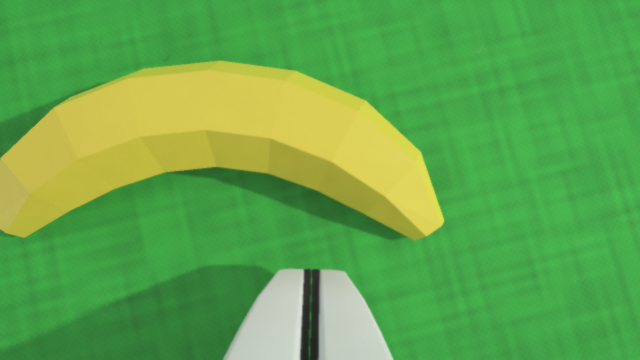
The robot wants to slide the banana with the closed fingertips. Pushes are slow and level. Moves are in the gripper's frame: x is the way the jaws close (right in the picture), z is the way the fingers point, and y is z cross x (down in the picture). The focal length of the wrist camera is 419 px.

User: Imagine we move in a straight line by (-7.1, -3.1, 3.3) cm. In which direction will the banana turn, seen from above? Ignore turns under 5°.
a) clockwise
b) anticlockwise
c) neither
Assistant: a

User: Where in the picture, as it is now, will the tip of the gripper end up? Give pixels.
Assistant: (77, 112)

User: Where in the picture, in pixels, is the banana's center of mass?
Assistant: (218, 140)
